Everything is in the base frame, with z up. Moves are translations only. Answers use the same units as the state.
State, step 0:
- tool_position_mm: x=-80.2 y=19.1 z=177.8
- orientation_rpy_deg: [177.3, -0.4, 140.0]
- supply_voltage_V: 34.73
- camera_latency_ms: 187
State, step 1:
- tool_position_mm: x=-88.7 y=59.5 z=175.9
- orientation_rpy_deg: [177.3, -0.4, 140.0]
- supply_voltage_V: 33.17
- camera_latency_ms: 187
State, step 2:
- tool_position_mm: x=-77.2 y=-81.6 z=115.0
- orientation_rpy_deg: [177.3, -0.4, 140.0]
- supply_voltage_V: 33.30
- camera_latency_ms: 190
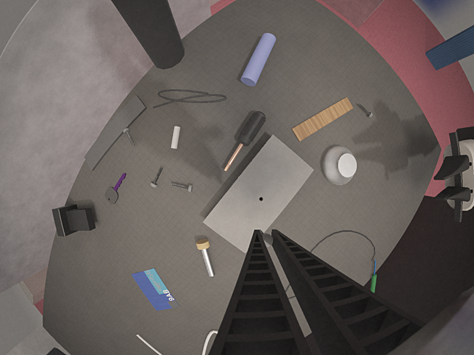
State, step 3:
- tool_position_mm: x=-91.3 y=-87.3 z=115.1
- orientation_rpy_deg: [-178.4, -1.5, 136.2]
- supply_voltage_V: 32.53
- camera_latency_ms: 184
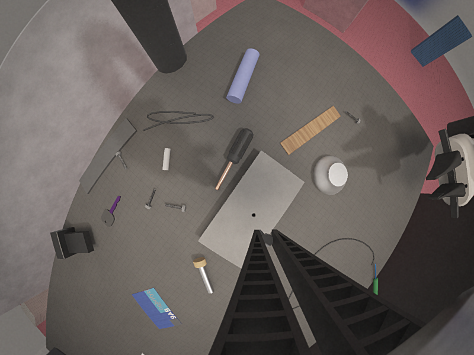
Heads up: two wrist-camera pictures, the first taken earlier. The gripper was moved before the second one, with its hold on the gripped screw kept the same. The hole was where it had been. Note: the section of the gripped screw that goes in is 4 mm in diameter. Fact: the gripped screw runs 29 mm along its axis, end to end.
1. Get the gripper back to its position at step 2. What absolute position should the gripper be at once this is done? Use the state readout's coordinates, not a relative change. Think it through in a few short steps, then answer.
Now at x=-91.3 y=-87.3 z=115.1
Move by x=14.1 y=5.7 z=-0.1
x: -91.3 + 14.1 = -77.2
y: -87.3 + 5.7 = -81.6
z: 115.1 - 0.1 = 115.0
Answer: x=-77.2 y=-81.6 z=115.0
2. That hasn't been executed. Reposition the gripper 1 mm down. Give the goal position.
x=-91.3 y=-87.3 z=114.1
